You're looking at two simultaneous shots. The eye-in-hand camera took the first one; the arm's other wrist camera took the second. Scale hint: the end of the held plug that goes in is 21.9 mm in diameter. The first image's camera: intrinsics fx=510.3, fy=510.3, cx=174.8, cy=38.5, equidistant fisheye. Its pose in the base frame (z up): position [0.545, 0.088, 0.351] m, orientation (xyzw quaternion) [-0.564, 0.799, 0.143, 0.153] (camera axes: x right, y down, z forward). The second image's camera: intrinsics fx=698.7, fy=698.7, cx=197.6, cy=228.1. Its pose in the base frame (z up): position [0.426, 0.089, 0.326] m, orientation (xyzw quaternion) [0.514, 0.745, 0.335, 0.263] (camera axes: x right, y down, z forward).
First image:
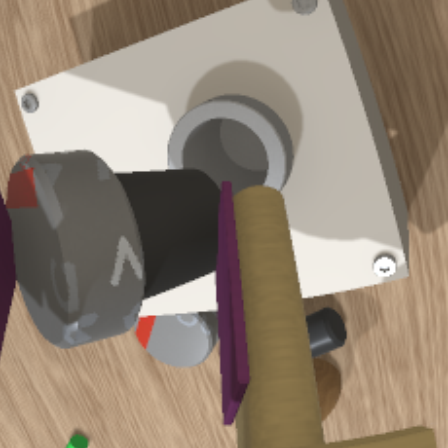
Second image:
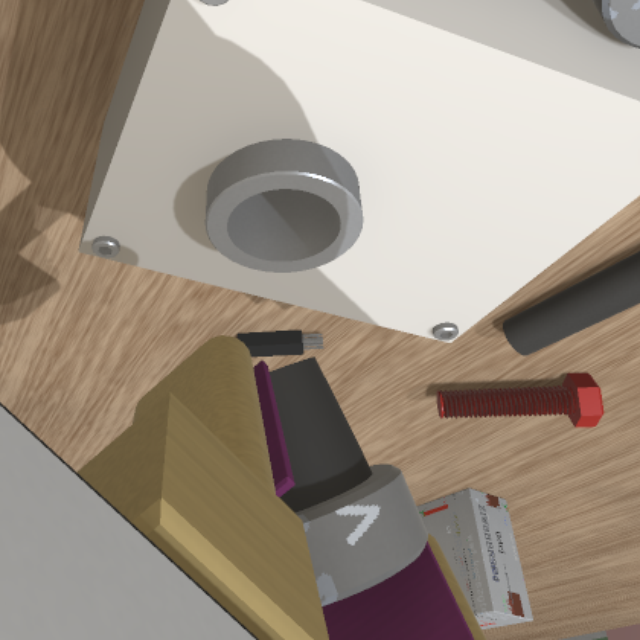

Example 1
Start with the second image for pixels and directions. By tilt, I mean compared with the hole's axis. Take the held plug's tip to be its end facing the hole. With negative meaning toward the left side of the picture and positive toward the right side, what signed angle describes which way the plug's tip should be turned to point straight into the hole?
+21°
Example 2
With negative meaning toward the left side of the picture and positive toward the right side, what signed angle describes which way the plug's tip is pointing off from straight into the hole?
-21°
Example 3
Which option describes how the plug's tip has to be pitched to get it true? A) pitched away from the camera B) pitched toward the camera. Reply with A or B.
A
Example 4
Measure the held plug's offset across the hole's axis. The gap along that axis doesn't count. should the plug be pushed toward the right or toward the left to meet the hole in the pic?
toward the right
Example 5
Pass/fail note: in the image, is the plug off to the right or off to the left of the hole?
Off to the left
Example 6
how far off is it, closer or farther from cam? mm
closer, 5.0 mm
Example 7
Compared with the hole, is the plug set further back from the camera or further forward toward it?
Further forward
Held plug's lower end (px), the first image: [197, 221]
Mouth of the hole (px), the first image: [224, 162]
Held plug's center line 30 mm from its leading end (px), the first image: [36, 253]
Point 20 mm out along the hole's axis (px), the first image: [193, 188]
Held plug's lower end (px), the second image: [258, 378]
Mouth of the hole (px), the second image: [283, 227]
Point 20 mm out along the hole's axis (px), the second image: [286, 312]
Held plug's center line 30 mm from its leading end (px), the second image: [332, 568]
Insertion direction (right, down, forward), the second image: [0.05, -0.77, 0.64]
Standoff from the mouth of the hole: 36.0 mm
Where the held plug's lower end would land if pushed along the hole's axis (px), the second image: [257, 211]
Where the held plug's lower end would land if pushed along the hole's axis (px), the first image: [251, 165]
